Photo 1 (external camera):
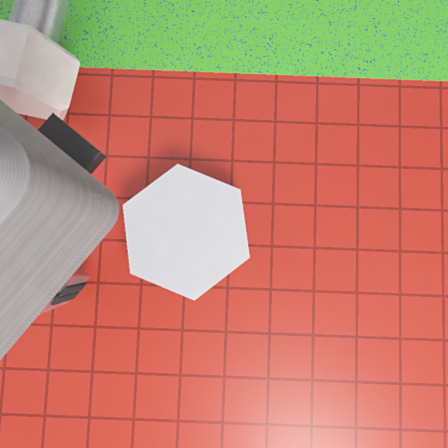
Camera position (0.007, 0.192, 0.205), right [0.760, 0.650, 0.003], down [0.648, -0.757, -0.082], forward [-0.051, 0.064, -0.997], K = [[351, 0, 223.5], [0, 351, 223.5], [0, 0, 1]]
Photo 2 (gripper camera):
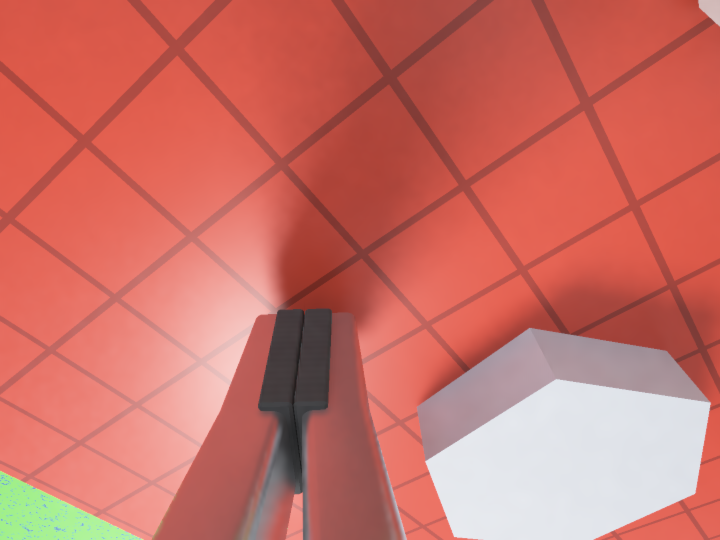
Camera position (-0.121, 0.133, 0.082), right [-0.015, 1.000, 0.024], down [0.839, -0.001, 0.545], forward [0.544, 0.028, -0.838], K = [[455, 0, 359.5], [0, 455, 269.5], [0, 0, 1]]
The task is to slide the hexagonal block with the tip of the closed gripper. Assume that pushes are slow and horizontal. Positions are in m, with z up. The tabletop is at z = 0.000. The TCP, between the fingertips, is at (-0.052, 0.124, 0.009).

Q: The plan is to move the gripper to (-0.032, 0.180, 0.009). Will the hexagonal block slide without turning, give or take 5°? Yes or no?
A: No

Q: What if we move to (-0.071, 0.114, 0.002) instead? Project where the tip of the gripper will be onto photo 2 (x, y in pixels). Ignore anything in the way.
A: (255, 262)

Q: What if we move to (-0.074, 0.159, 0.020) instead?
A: (497, 303)
